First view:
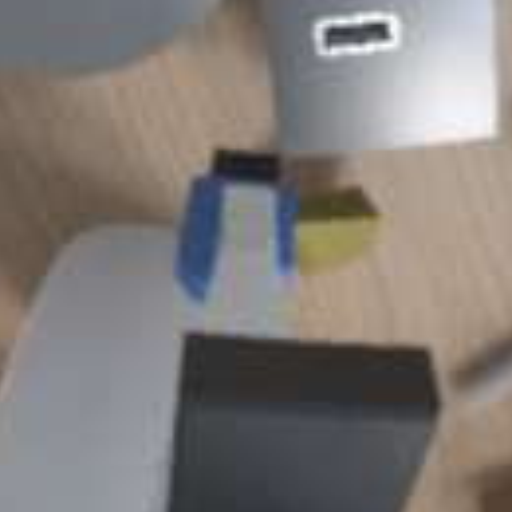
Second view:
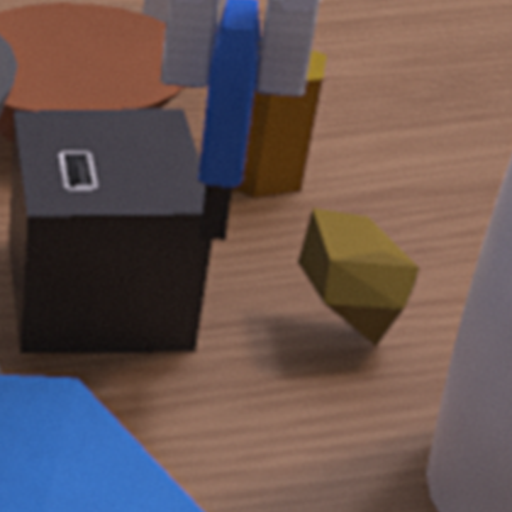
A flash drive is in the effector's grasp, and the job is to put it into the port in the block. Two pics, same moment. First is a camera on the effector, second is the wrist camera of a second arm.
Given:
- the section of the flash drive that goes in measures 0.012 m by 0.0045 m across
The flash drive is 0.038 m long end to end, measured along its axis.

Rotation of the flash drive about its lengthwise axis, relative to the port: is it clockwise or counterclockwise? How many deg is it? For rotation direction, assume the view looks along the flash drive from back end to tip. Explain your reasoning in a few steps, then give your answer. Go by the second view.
Across its tip, its midline runs from [201, 220] to [228, 223]
Matched to the port, that would run from [201, 222] to [228, 221]
So it's rolled about 14° clockwise
Answer: clockwise, 14°
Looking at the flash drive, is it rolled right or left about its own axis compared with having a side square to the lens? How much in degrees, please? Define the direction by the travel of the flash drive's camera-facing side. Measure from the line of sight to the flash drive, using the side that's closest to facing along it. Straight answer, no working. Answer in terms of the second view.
left, 1°
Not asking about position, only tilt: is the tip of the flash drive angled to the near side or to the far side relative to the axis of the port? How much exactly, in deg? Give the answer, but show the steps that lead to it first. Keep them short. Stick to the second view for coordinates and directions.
If it were straight, the flash drive would be seen about 59° from end-on
It's seen about 58° from end-on
Its back end leans 59 - 58 = 1° to the near side, so its tip points to the far side
Answer: far side, 1°
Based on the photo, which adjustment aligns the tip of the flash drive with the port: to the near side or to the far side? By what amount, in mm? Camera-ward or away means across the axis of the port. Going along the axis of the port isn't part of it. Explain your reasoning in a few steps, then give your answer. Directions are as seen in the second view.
The second view: tip at [214, 221], port at [78, 170]
The first view: tip at [245, 160], port at [356, 34]
Let g be the gap along the axis, d the offset away from the second view's camera, and s the offset to the right in the second view
s ≈ 25.1 mm
In the second view it looks -7.5 mm out along the axis: 0.87 g + 0.5 d - 0.03 s = -7.5
In the first view it looks -23.1 mm across the axis (right is positive): 0.97 d - 0.25 s = -23.1
Solving: g = 2.2 mm, d = -17.3 mm
Answer: far side, 17.3 mm
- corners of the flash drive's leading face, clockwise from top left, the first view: [213, 145], [280, 153], [277, 175], [211, 167]
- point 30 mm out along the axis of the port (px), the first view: [370, 119]
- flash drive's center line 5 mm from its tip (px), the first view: [244, 175]
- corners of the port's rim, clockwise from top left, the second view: [62, 154], [87, 153], [94, 187], [68, 187]
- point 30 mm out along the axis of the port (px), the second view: [90, 18]
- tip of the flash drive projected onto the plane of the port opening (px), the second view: [213, 232]
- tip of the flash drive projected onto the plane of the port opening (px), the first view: [246, 154]
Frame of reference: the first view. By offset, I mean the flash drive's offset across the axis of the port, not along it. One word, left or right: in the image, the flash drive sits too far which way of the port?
left
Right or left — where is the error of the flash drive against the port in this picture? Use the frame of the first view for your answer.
Left
